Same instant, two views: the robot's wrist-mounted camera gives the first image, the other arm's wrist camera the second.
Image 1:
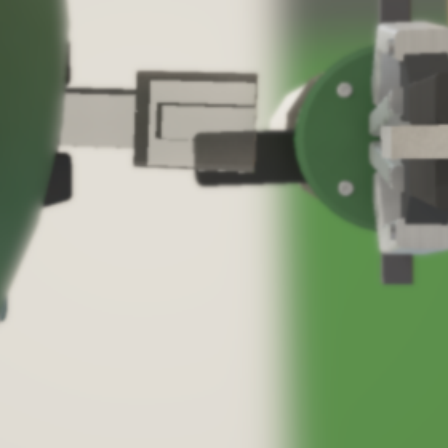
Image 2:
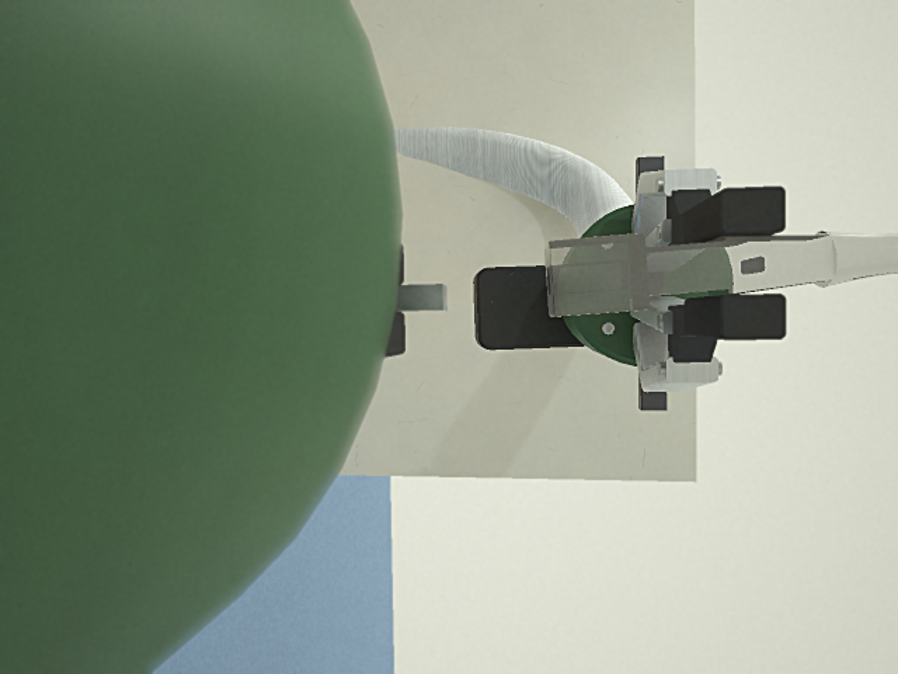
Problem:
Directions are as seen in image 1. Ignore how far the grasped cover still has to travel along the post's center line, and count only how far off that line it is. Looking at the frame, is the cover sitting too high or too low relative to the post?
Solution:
Too high
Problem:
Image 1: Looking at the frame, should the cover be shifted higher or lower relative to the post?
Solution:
Lower
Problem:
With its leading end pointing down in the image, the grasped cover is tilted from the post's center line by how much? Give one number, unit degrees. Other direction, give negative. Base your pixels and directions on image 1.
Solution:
3
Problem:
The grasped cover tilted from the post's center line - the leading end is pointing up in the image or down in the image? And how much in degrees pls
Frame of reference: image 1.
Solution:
3° down
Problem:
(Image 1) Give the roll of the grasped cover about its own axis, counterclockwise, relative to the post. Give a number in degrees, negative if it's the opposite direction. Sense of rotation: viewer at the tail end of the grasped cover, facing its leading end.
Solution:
1
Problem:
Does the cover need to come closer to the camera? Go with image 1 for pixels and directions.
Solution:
No.
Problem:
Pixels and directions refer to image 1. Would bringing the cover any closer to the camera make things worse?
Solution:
Yes
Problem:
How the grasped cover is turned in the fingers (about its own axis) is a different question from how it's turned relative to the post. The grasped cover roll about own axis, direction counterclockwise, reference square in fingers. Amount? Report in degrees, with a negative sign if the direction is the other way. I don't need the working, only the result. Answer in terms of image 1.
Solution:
0
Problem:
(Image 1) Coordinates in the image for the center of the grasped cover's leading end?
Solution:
(255, 124)
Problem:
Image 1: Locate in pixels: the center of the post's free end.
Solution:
(385, 142)
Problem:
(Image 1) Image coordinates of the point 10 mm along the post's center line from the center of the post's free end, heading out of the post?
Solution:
(334, 143)
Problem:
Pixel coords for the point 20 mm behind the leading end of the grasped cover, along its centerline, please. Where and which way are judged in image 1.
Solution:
(152, 121)
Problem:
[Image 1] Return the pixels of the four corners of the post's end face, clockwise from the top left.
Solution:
(381, 126), (390, 126), (391, 158), (381, 157)
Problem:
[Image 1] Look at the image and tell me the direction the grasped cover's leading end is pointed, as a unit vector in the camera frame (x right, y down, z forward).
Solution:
[0.99, 0.04, -0.13]
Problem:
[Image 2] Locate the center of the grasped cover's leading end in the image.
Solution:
(548, 280)
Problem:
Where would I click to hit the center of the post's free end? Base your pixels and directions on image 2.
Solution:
(445, 297)
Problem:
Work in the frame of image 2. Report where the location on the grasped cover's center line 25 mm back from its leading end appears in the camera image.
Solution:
(650, 272)
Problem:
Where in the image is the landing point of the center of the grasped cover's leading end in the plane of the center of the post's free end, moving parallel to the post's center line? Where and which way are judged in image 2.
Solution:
(447, 283)
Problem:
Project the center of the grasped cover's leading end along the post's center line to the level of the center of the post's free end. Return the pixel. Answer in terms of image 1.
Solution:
(392, 121)
